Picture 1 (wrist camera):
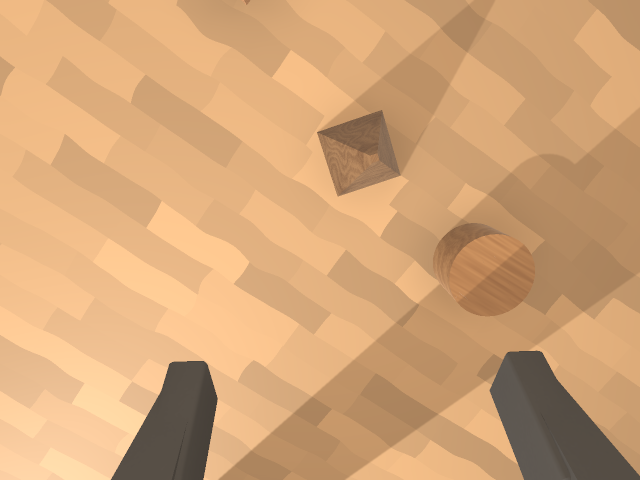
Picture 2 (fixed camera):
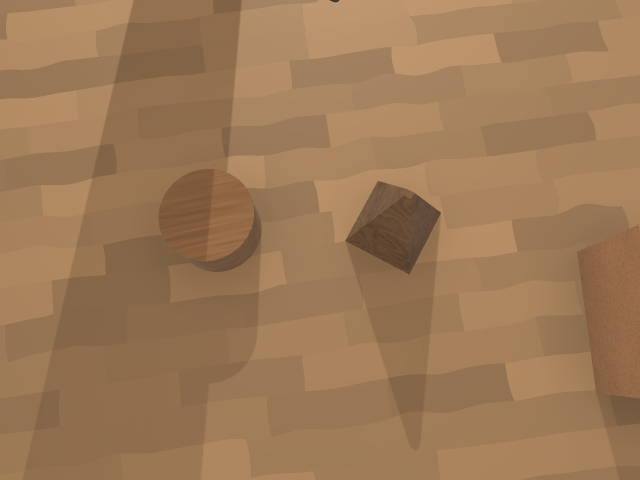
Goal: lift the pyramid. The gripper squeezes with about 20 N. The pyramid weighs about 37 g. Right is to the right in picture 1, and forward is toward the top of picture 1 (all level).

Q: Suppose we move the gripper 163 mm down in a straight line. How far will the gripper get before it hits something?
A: All the way
